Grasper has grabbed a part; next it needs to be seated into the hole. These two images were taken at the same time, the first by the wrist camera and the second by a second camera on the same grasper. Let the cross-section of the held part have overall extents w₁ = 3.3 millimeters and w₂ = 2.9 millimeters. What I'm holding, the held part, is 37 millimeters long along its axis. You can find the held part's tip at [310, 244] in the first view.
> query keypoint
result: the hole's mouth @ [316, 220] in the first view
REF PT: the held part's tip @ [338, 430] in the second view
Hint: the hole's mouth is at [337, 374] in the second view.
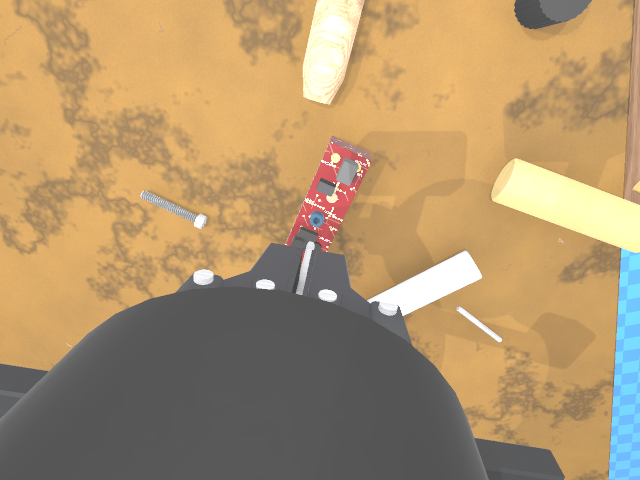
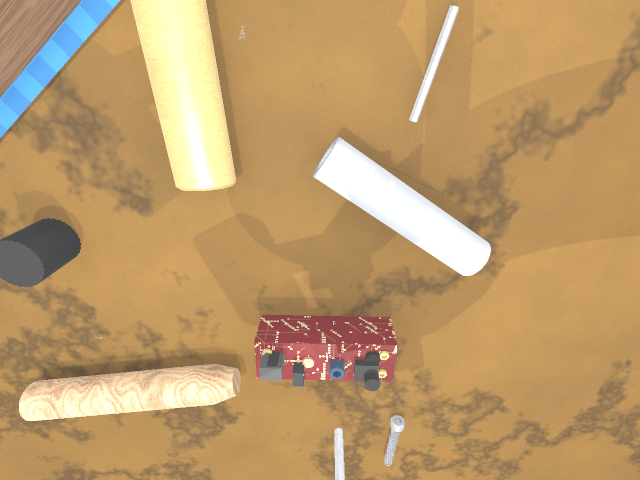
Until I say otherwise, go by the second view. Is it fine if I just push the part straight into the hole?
No. Roll the part 15° clockwise, as seen from its tail end. Then slide it straight in.
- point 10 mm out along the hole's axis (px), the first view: [314, 228]
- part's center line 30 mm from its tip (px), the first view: [302, 283]
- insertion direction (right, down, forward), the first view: [0.05, -0.41, 0.91]
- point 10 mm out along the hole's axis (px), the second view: [337, 393]
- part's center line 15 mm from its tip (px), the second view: [339, 472]
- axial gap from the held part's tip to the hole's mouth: 27 mm
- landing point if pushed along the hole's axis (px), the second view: [337, 374]
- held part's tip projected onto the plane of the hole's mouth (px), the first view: [316, 221]
